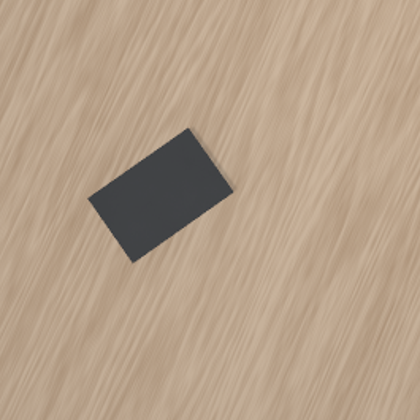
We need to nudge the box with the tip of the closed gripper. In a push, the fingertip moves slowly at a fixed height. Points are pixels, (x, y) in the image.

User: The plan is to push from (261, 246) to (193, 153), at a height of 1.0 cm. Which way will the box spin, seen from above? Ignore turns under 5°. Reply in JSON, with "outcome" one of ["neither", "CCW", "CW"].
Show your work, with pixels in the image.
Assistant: In the image, it goes mostly up.
The center of mass is at (160, 194).
The push's line passes right of the center of mass.
Pushing up, right of the center of mass, turns it counterclockwise.
Answer: {"outcome": "CCW"}
